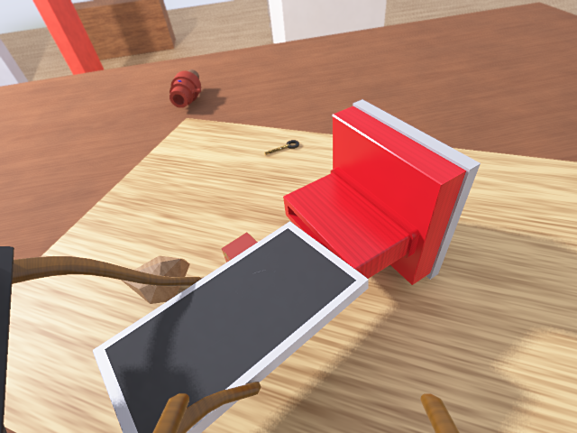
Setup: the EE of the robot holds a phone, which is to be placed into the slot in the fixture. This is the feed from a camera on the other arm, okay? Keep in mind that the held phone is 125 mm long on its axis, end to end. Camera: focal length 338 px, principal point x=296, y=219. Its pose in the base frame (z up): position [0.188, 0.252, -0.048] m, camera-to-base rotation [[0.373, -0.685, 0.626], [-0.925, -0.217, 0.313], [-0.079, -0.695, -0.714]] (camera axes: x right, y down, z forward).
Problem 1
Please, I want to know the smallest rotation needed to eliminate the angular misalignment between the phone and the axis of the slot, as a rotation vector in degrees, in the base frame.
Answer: [0, 0, -8]
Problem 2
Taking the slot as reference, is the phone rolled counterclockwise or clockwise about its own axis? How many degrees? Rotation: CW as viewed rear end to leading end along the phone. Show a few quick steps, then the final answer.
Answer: Across its leading end, its midline runs from x=291, y=225 to x=368, y=283
Matched to the slot, that would run from x=290, y=222 to x=368, y=286
So it's rolled about 5° counterclockwise
Answer: counterclockwise, 5°
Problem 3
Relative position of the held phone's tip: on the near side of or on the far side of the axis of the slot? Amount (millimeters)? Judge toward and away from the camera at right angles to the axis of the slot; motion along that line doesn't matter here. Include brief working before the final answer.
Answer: Leading end at x=325, y=251, slot at x=315, y=238
Gap along the axis ≈ 4.4 mm
Pushed straight in, it lands at x=331, y=248
Its miss has a component of 10.0 px to the near side
Scale that way ≈ 0.59 px/mm
Offset = 10.0 / 0.59 = 16.9 mm
Answer: near side, 16.9 mm
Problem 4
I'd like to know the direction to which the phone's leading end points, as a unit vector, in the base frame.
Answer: [0.88, -0.47, 0.00]
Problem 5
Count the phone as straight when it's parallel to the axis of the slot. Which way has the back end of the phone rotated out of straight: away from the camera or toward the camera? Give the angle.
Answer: Toward the camera, 5°
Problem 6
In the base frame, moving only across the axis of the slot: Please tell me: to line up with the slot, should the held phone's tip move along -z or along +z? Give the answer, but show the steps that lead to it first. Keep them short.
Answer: Move toward the bottom of the picture ≈ -10.0 mm, along [-0.48, -0.67, -0.57]
Move to the far side ≈ 17.0 mm, along [0.33, 0.46, -0.82]
z: -10.0 × -0.57 + 17.0 × -0.82 = -8.2 mm
Answer: -z
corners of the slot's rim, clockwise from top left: x=287, y=205, x=348, y=269, x=347, y=278, x=288, y=214
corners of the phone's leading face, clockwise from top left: x=290, y=221, x=368, y=279, x=368, y=288, x=291, y=229
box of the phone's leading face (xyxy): [290, 221, 368, 288]
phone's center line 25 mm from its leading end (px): x=293, y=275
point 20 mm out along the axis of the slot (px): x=288, y=253
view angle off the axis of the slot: 70°
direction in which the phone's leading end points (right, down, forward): [0.76, -0.50, 0.41]
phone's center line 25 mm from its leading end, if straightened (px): x=289, y=272
